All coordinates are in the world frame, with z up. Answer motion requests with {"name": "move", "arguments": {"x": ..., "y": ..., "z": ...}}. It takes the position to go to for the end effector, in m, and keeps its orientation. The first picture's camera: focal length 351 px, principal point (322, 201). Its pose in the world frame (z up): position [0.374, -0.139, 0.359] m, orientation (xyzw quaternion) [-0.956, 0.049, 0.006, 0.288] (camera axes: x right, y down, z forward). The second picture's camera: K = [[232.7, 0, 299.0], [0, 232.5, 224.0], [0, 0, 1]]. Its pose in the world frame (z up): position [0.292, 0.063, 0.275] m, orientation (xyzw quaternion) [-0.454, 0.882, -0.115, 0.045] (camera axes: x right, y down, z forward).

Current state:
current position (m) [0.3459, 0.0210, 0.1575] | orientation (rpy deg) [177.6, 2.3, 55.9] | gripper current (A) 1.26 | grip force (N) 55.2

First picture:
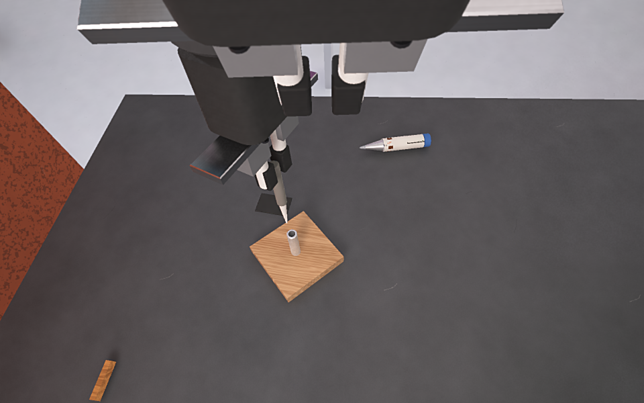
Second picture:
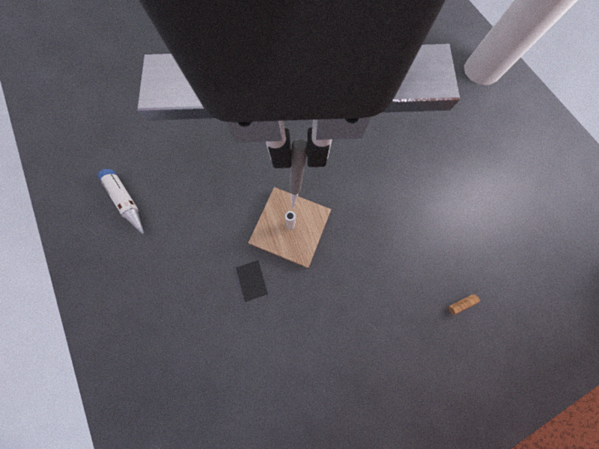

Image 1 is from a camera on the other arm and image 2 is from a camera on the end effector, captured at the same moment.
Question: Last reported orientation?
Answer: [177.6, 2.3, 55.9]
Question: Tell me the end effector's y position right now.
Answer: 0.0210 m
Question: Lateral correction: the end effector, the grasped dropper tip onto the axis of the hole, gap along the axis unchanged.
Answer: {"name": "move", "arguments": {"x": 0.3477, "y": 0.0228, "z": 0.1575}}
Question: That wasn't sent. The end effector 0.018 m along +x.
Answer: {"name": "move", "arguments": {"x": 0.3639, "y": 0.0210, "z": 0.1575}}
